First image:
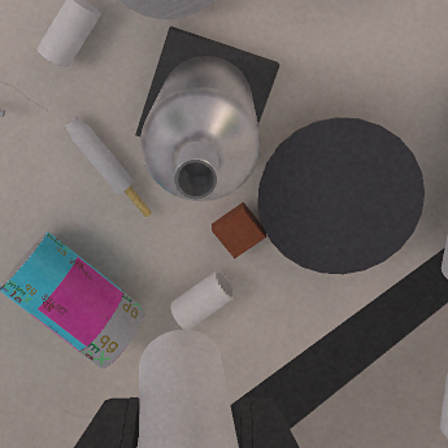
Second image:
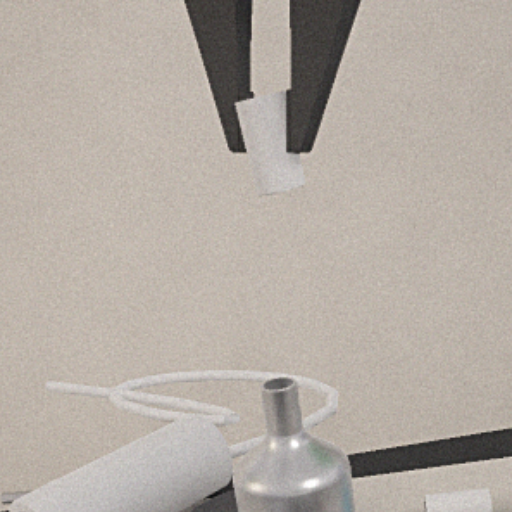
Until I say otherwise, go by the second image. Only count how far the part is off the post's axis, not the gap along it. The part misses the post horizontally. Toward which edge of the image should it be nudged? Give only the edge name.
left

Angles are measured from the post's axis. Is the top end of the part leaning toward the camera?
No

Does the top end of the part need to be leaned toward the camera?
Yes

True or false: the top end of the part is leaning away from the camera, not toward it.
True

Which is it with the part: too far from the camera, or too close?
Too far from the camera, 11 mm.

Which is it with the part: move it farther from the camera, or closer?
Move it closer to the camera, 11 mm.

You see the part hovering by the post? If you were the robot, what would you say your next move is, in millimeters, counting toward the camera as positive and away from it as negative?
+11 mm

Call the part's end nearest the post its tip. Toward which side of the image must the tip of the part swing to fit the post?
Left

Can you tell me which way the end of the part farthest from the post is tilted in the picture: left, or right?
Left

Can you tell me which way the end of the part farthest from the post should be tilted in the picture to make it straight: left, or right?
Right
